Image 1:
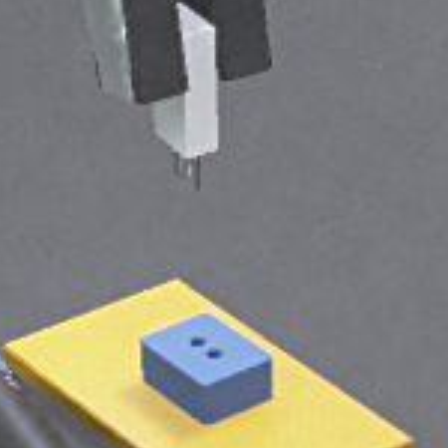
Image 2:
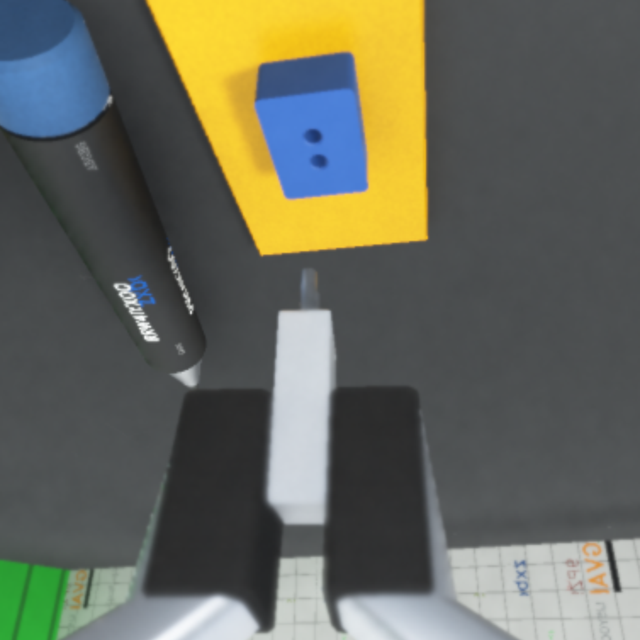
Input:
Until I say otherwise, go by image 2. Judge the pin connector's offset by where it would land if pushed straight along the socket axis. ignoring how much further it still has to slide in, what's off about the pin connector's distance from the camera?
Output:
it's too close
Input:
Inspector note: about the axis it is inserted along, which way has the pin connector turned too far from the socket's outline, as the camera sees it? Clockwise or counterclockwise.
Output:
clockwise
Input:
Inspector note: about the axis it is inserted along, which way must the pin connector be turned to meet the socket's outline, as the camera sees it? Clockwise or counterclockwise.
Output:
counterclockwise
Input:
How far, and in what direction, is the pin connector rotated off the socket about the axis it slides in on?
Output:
6 degrees clockwise
